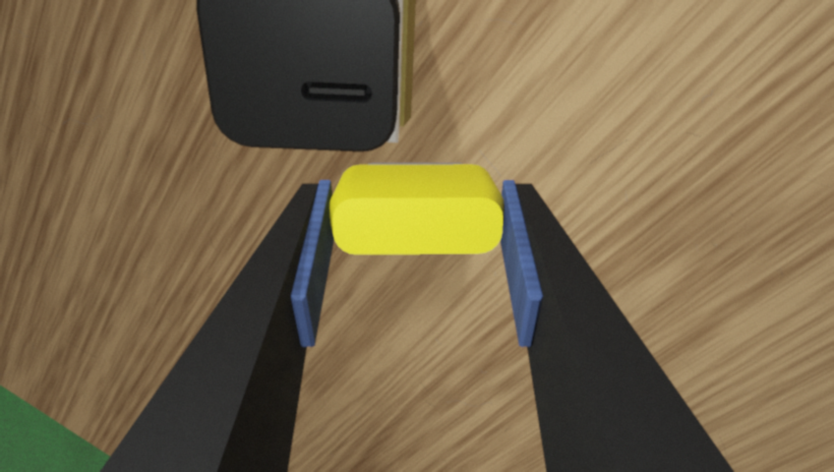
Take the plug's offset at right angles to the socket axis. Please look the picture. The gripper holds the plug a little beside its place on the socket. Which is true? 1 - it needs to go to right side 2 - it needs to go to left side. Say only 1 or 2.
2

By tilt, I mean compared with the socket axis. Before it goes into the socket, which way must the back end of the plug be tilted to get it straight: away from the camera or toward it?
The back end must be tilted 10.2° away from the camera.

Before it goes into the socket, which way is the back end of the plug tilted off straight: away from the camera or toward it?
The back end is tilted 10.2° toward the camera.

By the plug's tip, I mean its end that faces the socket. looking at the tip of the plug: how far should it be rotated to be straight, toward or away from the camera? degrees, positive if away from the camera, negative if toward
-10.2°

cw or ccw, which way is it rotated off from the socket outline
ccw

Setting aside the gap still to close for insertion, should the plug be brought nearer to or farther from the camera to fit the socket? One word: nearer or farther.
farther
